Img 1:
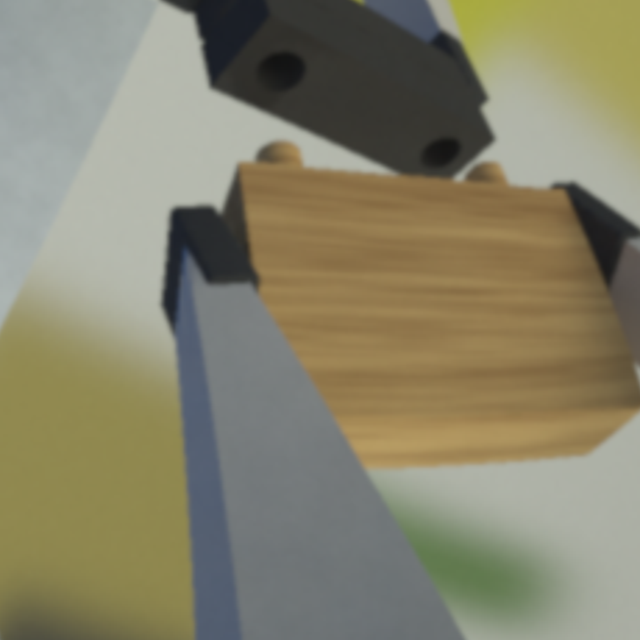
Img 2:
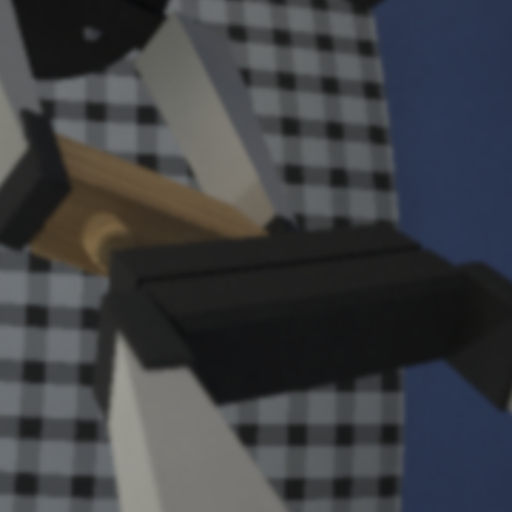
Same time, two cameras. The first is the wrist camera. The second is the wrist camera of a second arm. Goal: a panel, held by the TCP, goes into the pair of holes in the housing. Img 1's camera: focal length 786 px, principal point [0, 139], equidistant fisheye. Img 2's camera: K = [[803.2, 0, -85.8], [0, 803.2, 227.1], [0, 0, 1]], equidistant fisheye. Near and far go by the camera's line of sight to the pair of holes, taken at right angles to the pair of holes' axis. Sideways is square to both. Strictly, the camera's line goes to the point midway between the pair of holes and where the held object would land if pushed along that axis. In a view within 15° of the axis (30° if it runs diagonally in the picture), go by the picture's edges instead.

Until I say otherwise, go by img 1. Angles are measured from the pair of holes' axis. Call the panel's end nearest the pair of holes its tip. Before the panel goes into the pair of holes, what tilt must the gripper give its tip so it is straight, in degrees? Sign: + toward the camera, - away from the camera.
+2.6°

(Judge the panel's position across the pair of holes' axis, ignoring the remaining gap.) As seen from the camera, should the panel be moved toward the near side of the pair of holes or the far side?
near

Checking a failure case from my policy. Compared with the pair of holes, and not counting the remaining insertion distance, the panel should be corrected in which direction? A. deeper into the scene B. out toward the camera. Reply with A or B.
B

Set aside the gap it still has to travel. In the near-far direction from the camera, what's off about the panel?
It's too far from the camera.

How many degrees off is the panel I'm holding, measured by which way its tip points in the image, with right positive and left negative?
1.8°

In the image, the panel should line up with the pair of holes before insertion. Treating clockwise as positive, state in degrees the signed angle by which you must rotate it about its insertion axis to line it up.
+23.1°

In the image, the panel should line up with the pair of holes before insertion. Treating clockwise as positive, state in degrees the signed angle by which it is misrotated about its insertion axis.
-23.1°

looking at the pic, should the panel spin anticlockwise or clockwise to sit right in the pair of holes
clockwise
